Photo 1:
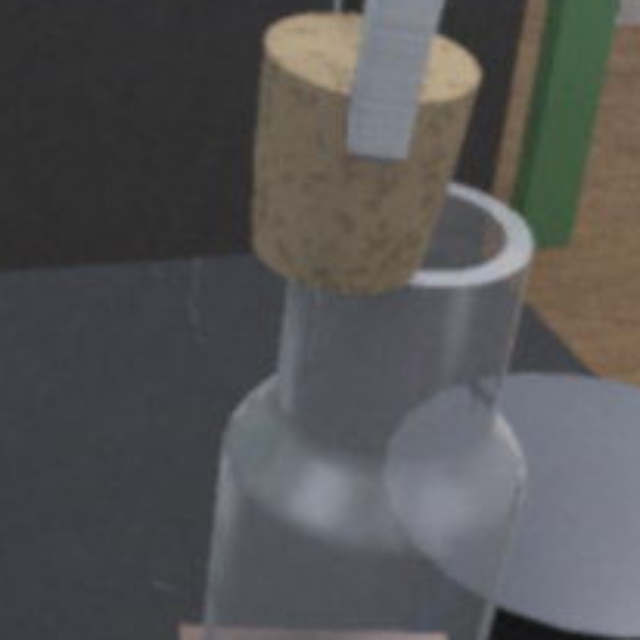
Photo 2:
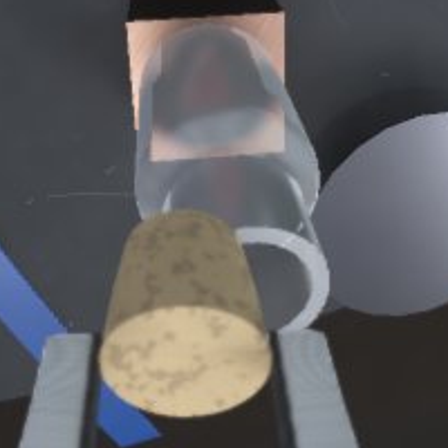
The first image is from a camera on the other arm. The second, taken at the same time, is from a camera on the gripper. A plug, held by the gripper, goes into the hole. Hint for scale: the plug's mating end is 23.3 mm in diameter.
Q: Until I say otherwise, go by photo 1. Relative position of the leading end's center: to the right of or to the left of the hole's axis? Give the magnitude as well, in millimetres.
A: 9.4 mm left
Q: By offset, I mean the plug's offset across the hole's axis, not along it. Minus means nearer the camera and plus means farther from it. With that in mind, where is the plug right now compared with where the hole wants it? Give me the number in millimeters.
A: -13.5 mm
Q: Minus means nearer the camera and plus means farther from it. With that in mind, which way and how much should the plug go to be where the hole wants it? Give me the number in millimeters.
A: +13.5 mm
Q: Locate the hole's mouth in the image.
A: [416, 225]
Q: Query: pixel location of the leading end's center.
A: [336, 248]
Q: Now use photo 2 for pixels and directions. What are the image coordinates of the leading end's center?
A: [183, 256]
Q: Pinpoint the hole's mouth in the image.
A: [248, 293]
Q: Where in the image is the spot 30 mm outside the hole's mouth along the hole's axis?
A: [272, 415]
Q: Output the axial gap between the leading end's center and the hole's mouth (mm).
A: 2.1
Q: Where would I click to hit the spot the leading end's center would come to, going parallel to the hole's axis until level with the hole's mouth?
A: [182, 249]
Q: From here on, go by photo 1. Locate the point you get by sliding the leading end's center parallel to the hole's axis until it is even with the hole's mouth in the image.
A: [334, 263]
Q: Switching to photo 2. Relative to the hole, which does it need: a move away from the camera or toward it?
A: away
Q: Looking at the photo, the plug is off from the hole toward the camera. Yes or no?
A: Yes
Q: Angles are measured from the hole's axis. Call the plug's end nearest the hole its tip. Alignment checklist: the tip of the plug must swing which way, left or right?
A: left
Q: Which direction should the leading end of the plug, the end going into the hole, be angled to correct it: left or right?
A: left
